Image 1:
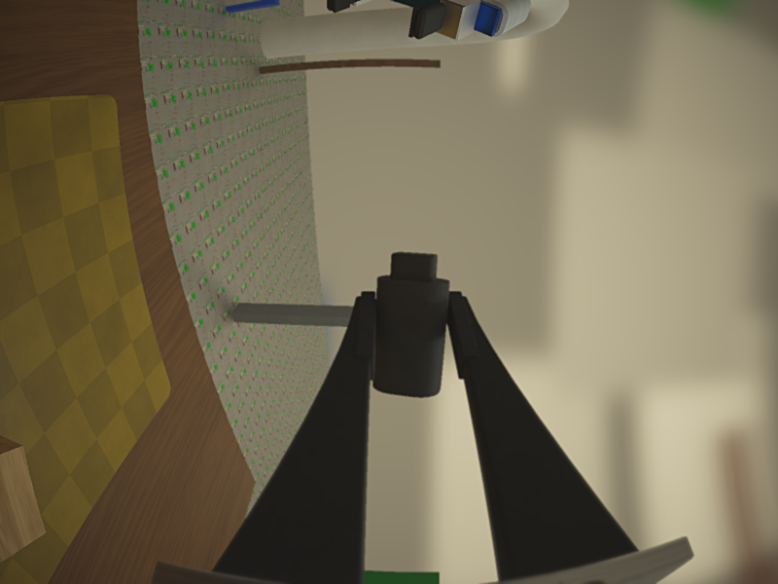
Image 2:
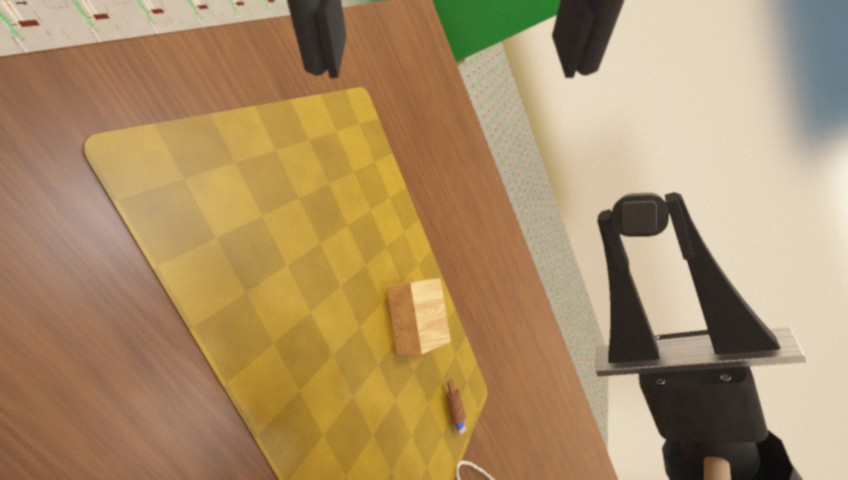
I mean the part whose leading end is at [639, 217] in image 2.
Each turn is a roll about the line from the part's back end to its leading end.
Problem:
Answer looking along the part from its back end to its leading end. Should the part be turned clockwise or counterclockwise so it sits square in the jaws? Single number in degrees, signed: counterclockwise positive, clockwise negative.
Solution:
-14
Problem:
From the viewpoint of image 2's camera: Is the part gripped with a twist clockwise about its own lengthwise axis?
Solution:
Yes
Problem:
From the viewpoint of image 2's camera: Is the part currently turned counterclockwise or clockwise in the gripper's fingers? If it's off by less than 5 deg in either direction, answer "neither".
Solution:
Clockwise
